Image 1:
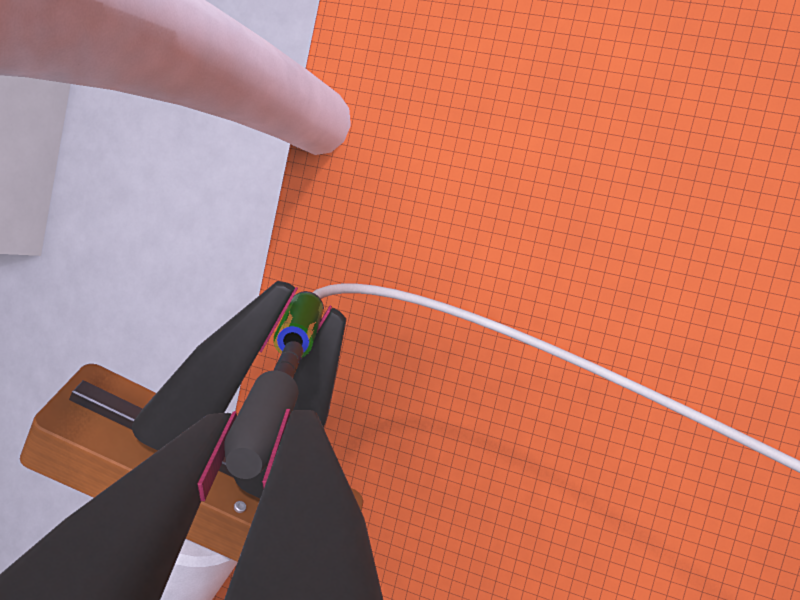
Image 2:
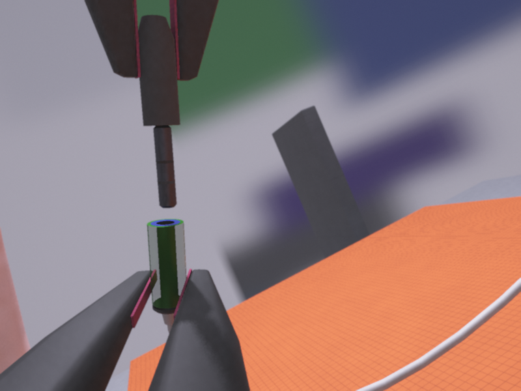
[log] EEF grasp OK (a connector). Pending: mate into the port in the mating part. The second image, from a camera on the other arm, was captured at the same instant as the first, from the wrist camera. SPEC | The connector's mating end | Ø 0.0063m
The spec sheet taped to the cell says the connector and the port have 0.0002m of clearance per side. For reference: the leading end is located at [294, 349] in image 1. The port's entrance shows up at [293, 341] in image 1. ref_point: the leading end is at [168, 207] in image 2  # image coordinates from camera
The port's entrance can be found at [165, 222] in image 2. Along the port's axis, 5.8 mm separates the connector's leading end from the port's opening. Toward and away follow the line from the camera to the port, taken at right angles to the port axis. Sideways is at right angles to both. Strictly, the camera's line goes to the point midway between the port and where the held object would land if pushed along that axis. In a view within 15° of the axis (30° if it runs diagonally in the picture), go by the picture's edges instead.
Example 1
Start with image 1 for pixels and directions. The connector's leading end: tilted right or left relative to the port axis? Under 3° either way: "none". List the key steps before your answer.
Leading end at [294, 349]
50 mm back along its center line: [260, 426]
If it were straight, that would be at [263, 428]
The difference has a component of 3.9 px left
At about 3.94 px/mm, that's 3.9 / 3.94 = 1.0 mm
Its back end leans asin(1.0 / 50) = 1° that way, so its leading end points right
Answer: none
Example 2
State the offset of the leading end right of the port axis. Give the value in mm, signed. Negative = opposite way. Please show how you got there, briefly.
Leading end at [294, 349], port at [293, 341]
Gap along the axis ≈ 5.8 mm
Pushed straight in, it lands at [296, 341]
Its miss has a component of 4.0 px right
Scale that way ≈ 2.98 px/mm
Offset = 4.0 / 2.98 = 1.3 mm
Answer: 1.3
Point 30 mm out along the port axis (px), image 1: [276, 381]
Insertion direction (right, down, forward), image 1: [-0.02, -0.34, 0.94]
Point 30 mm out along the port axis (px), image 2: [160, 141]
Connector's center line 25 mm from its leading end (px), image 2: [163, 139]
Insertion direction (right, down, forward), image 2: [0.01, 0.99, 0.17]
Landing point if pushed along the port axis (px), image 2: [169, 222]
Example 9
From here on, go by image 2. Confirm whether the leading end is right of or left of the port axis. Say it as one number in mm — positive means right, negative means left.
1.3
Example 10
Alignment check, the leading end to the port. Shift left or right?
Left
